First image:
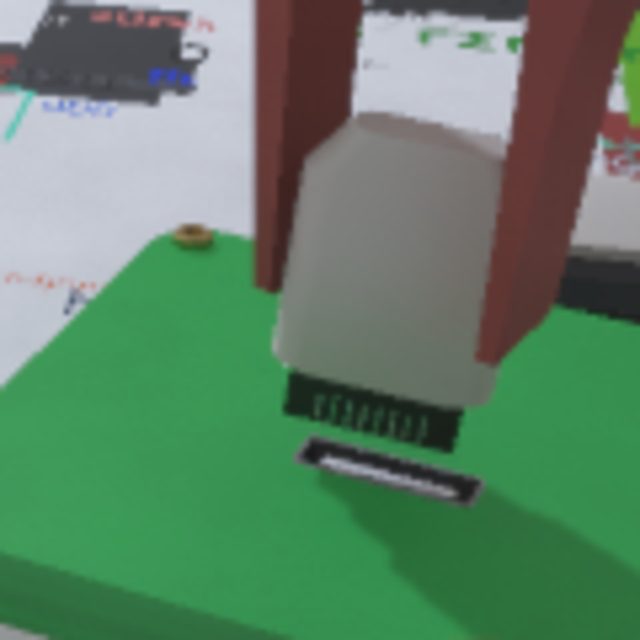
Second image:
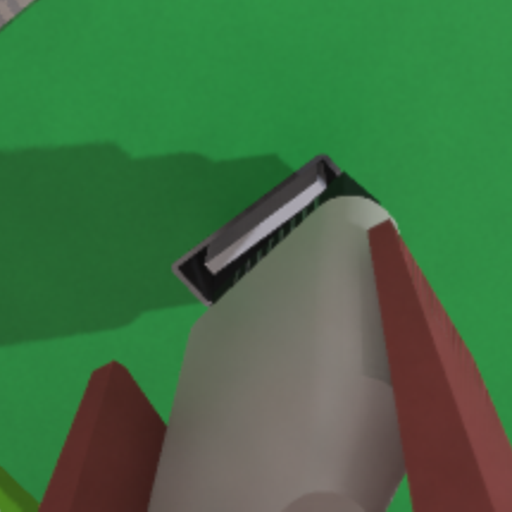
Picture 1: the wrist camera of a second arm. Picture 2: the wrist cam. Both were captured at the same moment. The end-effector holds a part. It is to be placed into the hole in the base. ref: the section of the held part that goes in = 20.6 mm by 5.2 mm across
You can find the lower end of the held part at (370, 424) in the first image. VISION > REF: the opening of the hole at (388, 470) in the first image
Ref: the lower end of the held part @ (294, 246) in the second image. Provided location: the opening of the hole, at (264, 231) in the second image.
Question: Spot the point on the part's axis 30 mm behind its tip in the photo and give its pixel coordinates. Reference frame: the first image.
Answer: (419, 194)

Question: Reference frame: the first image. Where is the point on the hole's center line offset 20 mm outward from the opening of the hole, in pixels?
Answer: (408, 321)

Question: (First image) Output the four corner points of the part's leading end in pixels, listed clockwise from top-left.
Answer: (290, 393), (458, 433), (452, 455), (281, 414)

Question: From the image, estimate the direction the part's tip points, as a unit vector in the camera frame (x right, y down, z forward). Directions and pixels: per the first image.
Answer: [-0.10, 0.78, 0.61]

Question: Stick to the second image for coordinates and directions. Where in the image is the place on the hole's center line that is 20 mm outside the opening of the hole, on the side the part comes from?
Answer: (260, 349)

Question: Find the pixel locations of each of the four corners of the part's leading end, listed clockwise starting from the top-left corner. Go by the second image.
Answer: (213, 291), (343, 169), (379, 200), (249, 319)

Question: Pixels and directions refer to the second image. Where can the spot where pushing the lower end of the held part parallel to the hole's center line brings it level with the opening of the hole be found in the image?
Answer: (294, 222)

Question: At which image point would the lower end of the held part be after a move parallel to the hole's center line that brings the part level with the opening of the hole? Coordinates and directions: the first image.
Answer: (365, 458)

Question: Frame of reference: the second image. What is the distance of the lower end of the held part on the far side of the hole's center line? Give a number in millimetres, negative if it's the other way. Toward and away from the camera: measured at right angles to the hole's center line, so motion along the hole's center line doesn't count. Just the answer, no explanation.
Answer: -1.1

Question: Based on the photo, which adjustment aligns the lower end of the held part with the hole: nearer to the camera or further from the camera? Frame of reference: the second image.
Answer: Further

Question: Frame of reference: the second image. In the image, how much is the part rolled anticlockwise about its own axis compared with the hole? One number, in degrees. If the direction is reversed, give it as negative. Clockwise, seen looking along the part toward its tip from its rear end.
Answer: 8

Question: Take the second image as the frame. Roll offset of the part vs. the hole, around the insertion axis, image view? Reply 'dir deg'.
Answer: ccw 8

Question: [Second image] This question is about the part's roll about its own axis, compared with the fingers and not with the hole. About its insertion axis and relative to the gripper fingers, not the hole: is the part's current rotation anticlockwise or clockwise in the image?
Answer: anticlockwise

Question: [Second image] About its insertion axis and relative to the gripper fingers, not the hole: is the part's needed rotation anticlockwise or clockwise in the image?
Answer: clockwise

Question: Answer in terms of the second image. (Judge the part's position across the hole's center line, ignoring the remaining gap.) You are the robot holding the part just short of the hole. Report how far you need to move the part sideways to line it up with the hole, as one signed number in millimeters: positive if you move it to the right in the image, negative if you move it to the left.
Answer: -3.3 mm

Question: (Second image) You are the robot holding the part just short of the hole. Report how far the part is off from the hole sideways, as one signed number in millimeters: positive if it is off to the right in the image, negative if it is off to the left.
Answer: +3.3 mm

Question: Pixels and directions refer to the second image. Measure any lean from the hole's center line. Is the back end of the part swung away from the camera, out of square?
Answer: Yes

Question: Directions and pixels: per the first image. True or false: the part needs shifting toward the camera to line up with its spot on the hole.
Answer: True

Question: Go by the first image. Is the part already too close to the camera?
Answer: No
